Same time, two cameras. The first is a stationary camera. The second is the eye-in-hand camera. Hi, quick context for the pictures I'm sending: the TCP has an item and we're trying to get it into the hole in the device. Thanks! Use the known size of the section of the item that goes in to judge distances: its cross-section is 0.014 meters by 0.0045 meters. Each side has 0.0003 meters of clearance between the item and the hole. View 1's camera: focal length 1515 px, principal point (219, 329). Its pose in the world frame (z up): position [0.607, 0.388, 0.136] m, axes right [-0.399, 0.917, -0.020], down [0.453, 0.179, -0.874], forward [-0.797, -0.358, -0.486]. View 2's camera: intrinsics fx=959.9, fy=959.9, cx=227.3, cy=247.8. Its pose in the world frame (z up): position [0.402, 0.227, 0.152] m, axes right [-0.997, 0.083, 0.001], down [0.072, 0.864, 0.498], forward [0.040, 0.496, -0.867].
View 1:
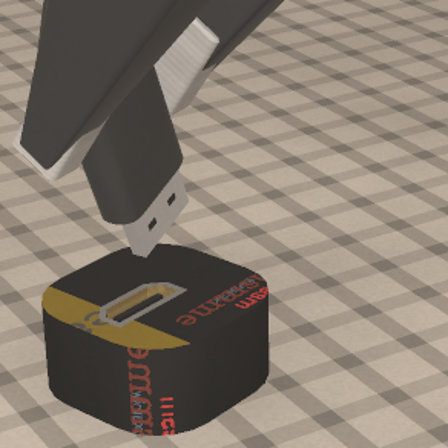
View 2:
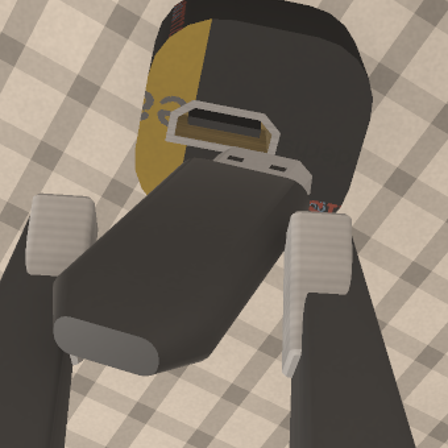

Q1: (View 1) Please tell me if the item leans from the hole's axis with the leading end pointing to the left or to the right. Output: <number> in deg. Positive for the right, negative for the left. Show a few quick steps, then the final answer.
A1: Leading end at (157, 227)
20 mm back along its center line: (125, 136)
If it were straight, that would be at (152, 114)
The difference has a component of 27.7 px to the left
At about 6.26 px/mm, that's 27.7 / 6.26 = 4.4 mm
Its rear end leans asin(4.4 / 20) = 13° that way, so its leading end points to the right
=> 13

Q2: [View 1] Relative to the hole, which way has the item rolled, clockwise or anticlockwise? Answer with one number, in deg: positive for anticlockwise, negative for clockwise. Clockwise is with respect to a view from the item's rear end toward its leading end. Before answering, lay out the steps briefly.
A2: Across its leading end, its midline runs from (135, 255) to (178, 199)
Matched to the hole, that would run from (131, 254) to (182, 201)
So it's rolled about 7° anticlockwise
=> 7

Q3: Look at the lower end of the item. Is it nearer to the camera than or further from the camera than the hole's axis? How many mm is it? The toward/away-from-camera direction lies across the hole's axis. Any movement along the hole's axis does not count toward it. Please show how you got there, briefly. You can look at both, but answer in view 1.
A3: View 1: leading end at (157, 227), hole at (138, 302)
View 2: leading end at (265, 167), hole at (224, 129)
Let g be the gap along the axis, d the offset away from view 1's camera, and s the offset to the right in view 1
s ≈ 3.8 mm
In view 1 it looks 12.4 mm out along the axis: 0.88 g + 0.47 d = 12.4
In view 2 it looks 5.8 mm across the axis (right is positive): 0.85 d + 0.53 s = 5.8
Solving: g = 11.7 mm, d = 4.5 mm
=> Further, 4.5 mm

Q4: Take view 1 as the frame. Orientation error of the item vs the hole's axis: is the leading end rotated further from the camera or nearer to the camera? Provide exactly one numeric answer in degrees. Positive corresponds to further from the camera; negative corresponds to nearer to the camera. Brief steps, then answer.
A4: If it were straight, the item would be seen about 65° from end-on
It's seen about 49° from end-on
Its rear end leans 65 - 49 = 16° nearer to the camera, so its leading end points further from the camera
=> 16

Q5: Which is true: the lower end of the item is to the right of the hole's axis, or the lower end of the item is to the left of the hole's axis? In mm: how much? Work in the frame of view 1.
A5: Right, 3.8 mm

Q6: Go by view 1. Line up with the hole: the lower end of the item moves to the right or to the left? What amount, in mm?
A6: Left, 3.8 mm

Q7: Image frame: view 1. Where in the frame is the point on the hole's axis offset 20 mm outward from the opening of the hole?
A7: (132, 193)

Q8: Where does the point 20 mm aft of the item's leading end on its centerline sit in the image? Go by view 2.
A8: (213, 225)

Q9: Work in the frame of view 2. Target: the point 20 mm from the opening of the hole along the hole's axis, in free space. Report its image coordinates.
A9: (224, 187)

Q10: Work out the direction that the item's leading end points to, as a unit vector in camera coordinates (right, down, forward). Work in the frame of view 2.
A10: [0.36, -0.43, 0.83]

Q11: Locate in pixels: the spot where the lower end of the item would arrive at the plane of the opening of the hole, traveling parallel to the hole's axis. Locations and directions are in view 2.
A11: (262, 134)

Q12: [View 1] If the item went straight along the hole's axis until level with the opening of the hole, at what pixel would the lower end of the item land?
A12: (160, 288)

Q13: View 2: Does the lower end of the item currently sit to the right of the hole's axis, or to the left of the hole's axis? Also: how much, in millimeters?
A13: Right, 5.7 mm

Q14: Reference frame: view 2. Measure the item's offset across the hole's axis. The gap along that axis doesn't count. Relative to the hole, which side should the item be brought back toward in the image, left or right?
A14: Left
